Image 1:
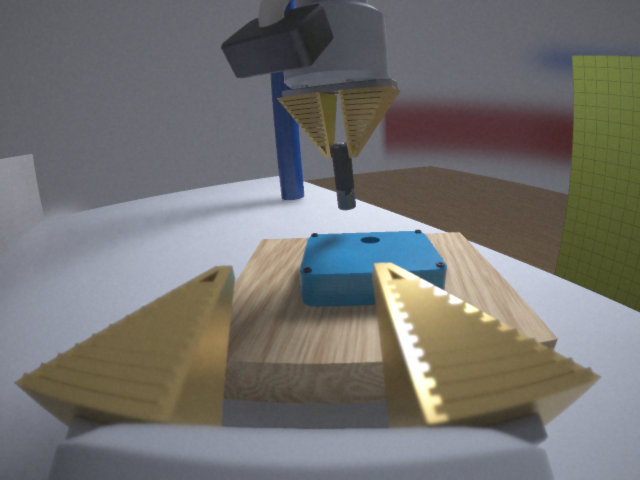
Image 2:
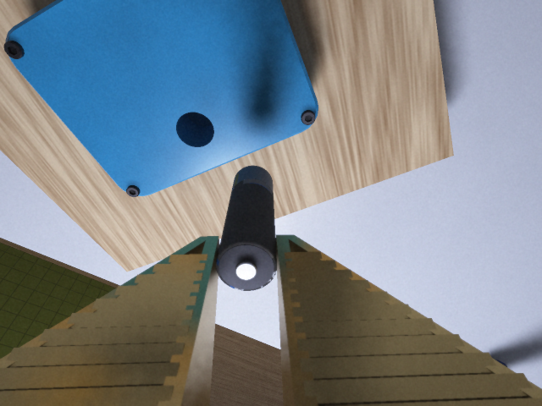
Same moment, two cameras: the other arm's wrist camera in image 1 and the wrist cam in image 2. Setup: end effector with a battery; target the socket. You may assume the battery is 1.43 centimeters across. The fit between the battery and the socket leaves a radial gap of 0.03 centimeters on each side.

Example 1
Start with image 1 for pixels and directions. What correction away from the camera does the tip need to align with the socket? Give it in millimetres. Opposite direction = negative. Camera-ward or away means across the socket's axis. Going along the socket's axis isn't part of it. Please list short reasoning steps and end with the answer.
Image 1: tip at [347, 206], socket at [370, 240]
Image 2: tip at [253, 183], socket at [195, 130]
Let g be the gap along the axis, d the offset away from image 1's camera, and s the offset to the right in image 1
s ≈ -17.2 mm
In image 1 it looks 26.0 mm out along the axis: 0.94 g + 0.35 d + 0.01 s = 26.0
In image 2 it looks 25.8 mm across the axis (right is positive): 0.74 d - 0.68 s = 25.8
Solving: g = 20.7 mm, d = 19.1 mm
=> -19.1
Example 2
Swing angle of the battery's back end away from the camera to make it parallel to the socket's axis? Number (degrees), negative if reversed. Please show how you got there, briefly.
If it were straight, the battery would be seen about 75° from end-on
It's seen about 66° from end-on
Its back end leans 75 - 66 = 9° toward the camera, so its tip points away from the camera
=> 9
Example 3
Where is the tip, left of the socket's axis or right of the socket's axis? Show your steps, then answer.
Tip at [347, 206], socket at [370, 240]
Gap along the axis ≈ 20.8 mm
Pushed straight in, it lands at [347, 232]
Its miss has a component of 22.2 px left
Scale that way ≈ 1.29 px/mm
Offset = 22.2 / 1.29 = 17.2 mm
=> Left
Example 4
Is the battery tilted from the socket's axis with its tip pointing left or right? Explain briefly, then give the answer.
Tip at [347, 206]
50 mm back along its center line: [340, 144]
If it were straight, that would be at [344, 142]
The difference has a component of 3.9 px left
At about 1.35 px/mm, that's 3.9 / 1.35 = 2.9 mm
Its back end leans asin(2.9 / 50) = 3° that way, so its tip points right
=> Right
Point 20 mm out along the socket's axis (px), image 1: [370, 214]
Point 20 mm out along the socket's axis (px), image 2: [185, 154]
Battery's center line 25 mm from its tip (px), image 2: [250, 216]
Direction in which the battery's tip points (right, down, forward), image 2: [-0.02, -0.45, 0.89]
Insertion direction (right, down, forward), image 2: [-0.02, -0.59, 0.81]
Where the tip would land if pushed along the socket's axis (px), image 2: [254, 156]
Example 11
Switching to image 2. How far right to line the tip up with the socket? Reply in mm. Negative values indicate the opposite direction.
-25.2
